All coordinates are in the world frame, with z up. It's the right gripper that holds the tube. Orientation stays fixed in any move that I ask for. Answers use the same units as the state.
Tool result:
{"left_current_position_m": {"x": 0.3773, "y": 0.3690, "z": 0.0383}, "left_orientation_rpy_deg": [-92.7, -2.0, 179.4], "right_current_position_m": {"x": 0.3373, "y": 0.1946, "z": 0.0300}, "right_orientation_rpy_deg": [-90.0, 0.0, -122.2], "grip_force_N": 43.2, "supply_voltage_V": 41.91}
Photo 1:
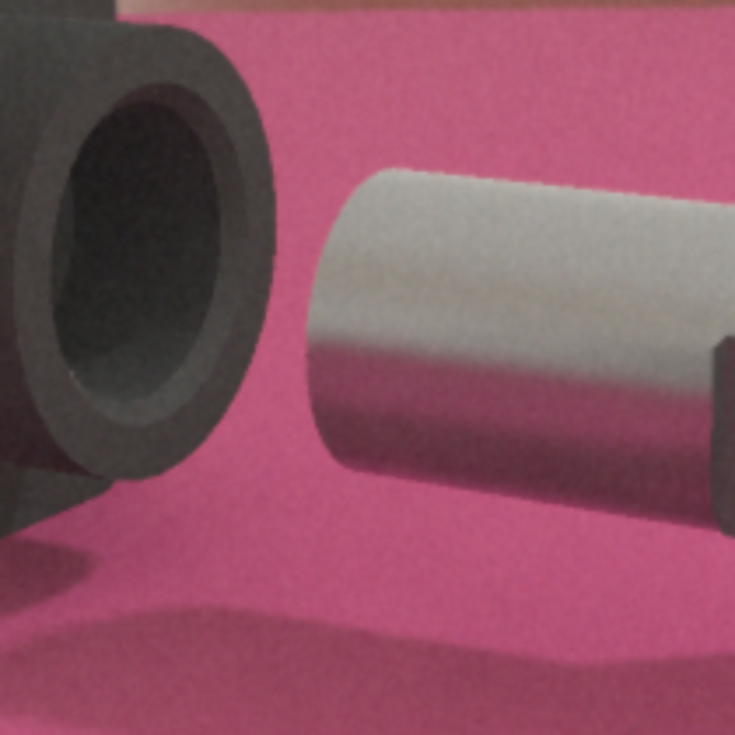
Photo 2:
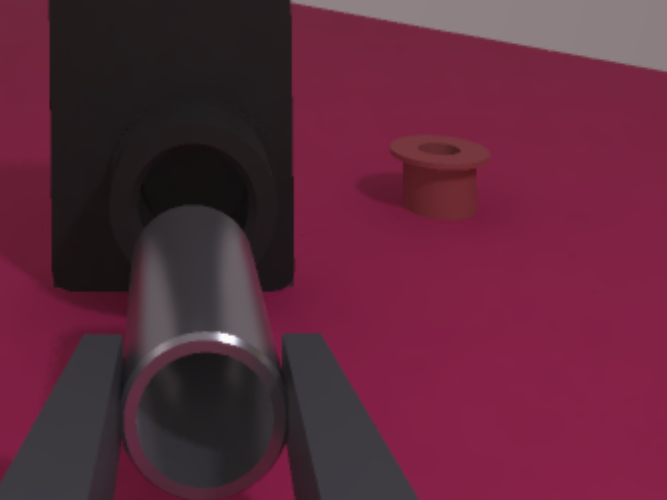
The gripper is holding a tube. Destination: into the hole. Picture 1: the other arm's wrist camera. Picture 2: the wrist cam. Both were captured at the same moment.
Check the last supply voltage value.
41.91 V
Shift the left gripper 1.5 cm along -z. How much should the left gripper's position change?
{"x": 0.0000, "y": 0.0000, "z": -0.0150}
